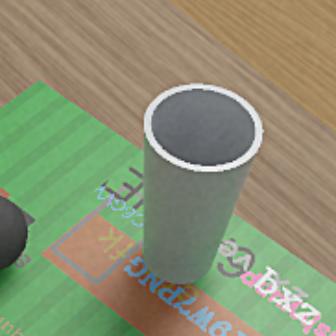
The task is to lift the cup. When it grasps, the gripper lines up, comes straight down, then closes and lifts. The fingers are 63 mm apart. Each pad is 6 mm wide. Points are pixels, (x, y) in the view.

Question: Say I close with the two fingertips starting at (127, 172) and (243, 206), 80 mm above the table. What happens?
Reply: It's held firmly, and lifts cleanly.
